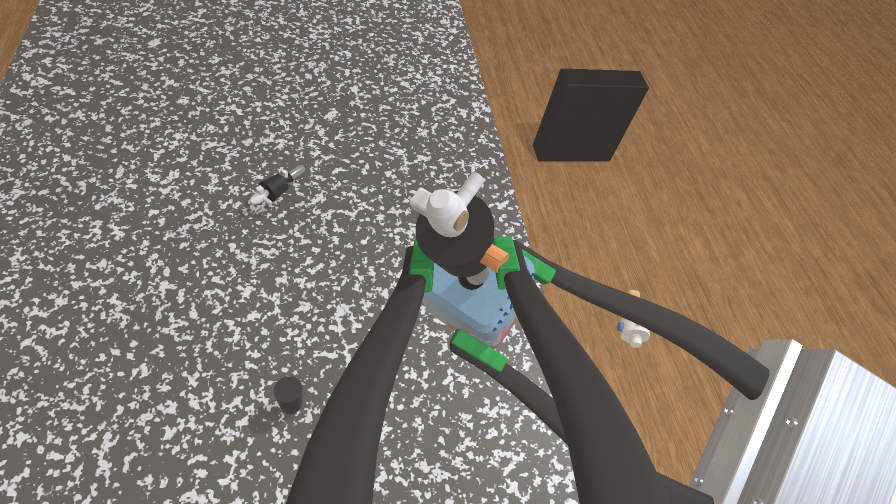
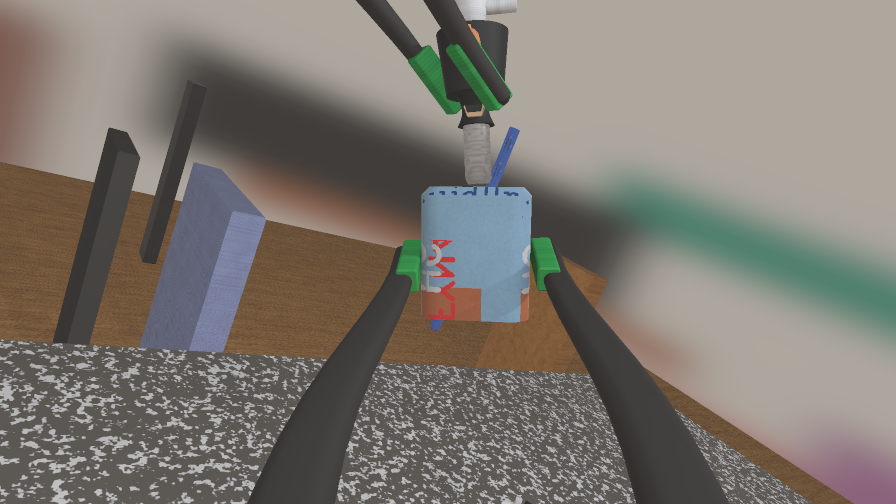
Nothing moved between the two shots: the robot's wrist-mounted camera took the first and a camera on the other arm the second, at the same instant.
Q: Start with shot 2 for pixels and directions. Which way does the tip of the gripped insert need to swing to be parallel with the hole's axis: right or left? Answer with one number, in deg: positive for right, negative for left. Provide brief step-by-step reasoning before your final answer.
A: Tip at (478, 184)
50 mm back along its center line: (471, 27)
If it were straight, that would be at (481, 22)
The difference has a component of 9.5 px left
At about 3.17 px/mm, that's 9.5 / 3.17 = 3.0 mm
Its tail end leans asin(3.0 / 50) = 3° that way, so its tip points right
Answer: -3
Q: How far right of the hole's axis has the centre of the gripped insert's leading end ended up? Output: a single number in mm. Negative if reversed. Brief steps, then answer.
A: Tip at (478, 184), hole at (474, 186)
Gap along the axis ≈ 0.8 mm
Pushed straight in, it lands at (478, 186)
Its miss has a component of 3.8 px right
Scale that way ≈ 3.09 px/mm
Offset = 3.8 / 3.09 = 1.2 mm
Answer: 1.2
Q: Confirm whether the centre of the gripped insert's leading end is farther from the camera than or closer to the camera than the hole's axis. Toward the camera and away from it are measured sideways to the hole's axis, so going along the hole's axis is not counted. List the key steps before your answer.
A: Shot 2: tip at (478, 184), hole at (474, 186)
Shot 1: tip at (477, 275), hole at (471, 276)
Let g be the gap along the axis, d the offset away from shot 2's camera, and s the offset to the right in shot 2
s ≈ 1.2 mm
In shot 2 it looks 0.8 mm out along the axis: 1.0 g = 0.8
In shot 1 it looks 2.2 mm across the axis (right is positive): -0.77 d + 0.63 s = 2.2
Solving: g = 0.8 mm, d = -1.9 mm
Answer: closer
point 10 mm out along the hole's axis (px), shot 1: (470, 267)
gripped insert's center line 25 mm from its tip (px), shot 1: (466, 253)
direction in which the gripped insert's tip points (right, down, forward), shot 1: [0.19, 0.32, 0.93]
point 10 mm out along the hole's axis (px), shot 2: (475, 155)
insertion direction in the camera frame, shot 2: [-0.01, 0.99, 0.12]
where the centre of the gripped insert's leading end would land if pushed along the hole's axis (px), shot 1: (477, 275)
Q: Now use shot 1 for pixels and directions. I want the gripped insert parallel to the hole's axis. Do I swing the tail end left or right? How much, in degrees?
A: 6° right
